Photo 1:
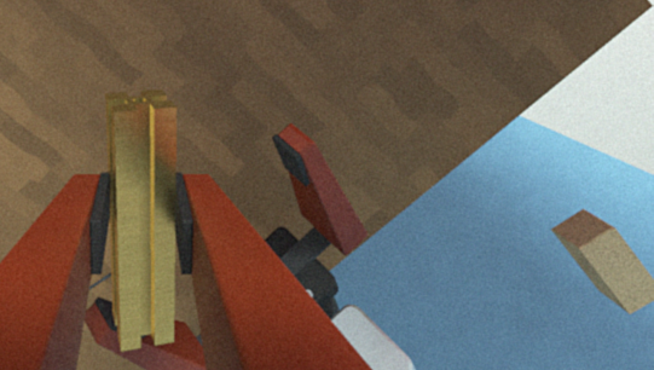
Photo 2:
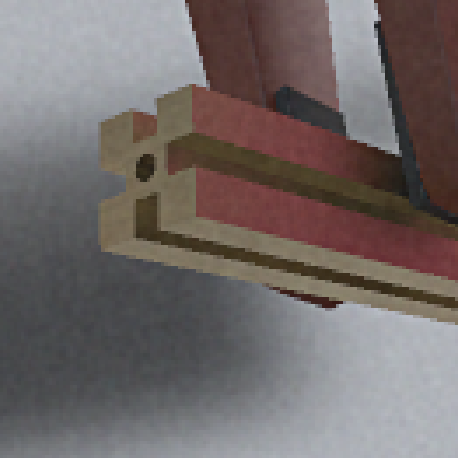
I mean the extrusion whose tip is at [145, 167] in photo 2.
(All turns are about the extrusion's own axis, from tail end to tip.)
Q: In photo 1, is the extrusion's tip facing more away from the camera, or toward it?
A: away
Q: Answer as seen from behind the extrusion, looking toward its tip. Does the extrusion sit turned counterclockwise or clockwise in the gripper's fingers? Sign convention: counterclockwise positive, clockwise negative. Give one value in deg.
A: 12
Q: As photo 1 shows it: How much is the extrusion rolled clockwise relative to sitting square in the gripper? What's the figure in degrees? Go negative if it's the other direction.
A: -12
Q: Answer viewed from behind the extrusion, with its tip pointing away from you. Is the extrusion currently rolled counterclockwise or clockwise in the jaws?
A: counterclockwise
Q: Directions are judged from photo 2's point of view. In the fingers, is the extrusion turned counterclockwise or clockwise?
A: clockwise
